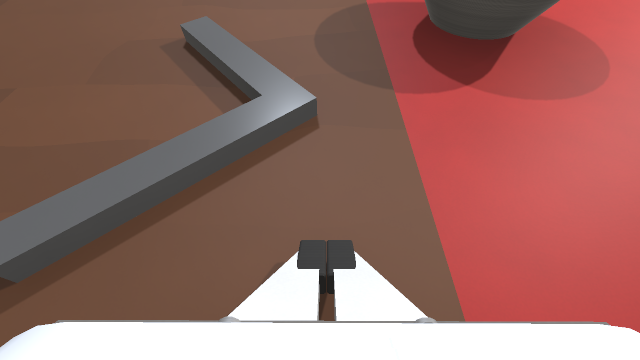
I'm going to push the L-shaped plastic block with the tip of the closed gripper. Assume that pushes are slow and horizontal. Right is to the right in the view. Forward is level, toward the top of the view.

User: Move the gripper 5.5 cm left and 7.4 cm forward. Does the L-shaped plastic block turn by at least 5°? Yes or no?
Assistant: No
